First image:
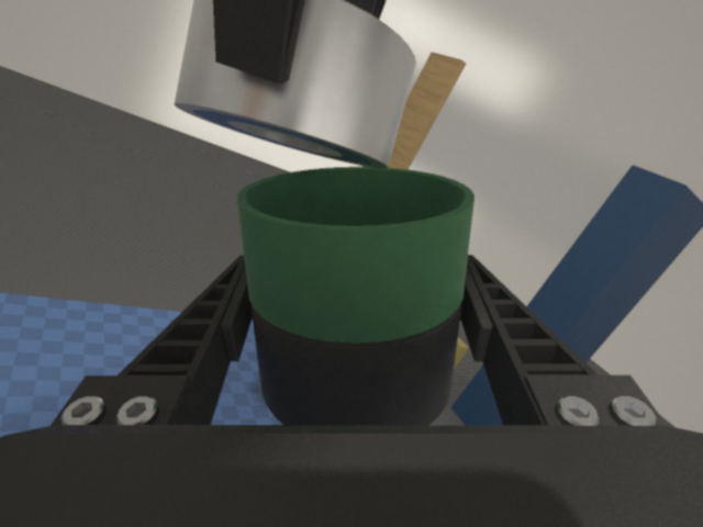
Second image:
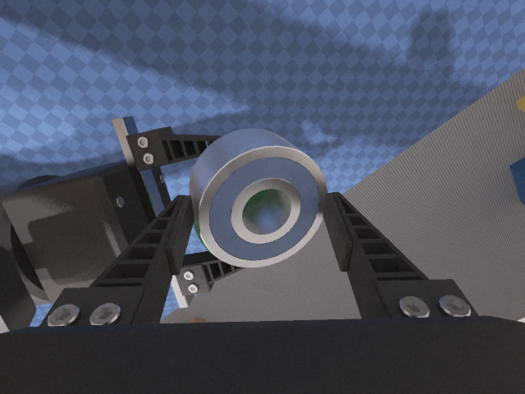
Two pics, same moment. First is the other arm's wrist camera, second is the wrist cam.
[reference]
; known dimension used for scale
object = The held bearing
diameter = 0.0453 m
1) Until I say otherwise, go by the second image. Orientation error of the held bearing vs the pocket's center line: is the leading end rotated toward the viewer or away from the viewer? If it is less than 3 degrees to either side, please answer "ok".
Toward

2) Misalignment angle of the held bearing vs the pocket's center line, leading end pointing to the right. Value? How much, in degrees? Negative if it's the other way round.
-19

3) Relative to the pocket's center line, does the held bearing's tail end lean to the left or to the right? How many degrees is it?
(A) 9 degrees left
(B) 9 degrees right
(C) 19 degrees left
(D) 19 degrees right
D

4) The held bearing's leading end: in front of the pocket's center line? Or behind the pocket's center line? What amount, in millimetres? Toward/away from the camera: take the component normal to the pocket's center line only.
In front, 15 mm

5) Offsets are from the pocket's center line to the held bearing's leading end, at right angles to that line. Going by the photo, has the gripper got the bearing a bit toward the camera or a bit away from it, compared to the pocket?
A bit toward the camera, 15 mm.

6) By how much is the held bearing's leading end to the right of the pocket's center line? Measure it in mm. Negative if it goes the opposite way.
-2

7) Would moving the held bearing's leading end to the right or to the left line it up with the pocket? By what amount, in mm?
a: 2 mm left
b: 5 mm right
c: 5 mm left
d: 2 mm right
d
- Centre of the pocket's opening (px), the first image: [355, 189]
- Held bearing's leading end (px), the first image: [286, 139]
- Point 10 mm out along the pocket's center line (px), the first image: [355, 142]
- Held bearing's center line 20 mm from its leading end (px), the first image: [309, 43]
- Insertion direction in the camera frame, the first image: [0.01, 0.91, 0.42]
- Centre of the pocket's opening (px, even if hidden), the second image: [250, 215]
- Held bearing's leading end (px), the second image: [248, 186]
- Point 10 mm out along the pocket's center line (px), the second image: [249, 223]
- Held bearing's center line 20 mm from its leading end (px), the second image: [265, 210]
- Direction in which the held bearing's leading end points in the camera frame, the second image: [-0.33, -0.44, 0.84]
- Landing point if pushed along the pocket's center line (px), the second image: [249, 180]
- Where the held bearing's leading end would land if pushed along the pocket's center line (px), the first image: [289, 186]

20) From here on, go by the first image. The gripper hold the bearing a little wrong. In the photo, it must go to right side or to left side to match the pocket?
Right side

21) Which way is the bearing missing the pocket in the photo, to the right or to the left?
It's missing it to the left.
